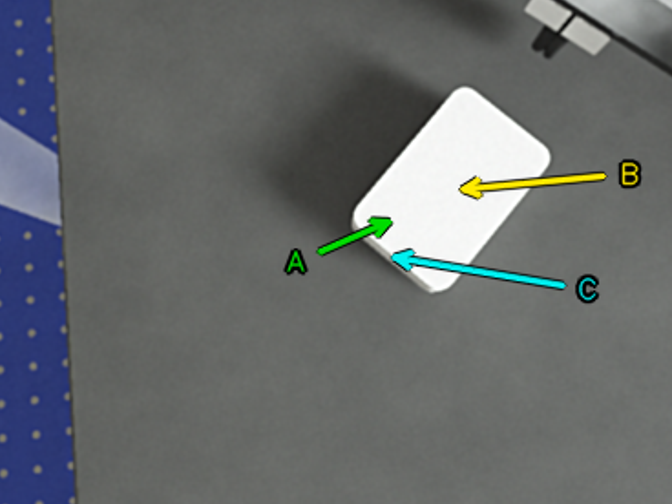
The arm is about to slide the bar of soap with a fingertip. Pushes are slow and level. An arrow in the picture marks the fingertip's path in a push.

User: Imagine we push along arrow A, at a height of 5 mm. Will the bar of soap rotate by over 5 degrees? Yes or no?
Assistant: No
